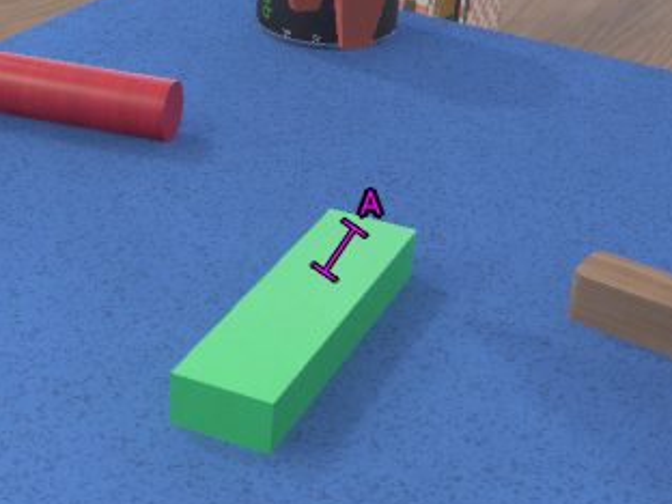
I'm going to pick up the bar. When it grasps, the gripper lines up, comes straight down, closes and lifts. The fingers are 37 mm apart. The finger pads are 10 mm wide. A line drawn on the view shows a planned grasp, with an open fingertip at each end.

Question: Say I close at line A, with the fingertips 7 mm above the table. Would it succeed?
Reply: No.
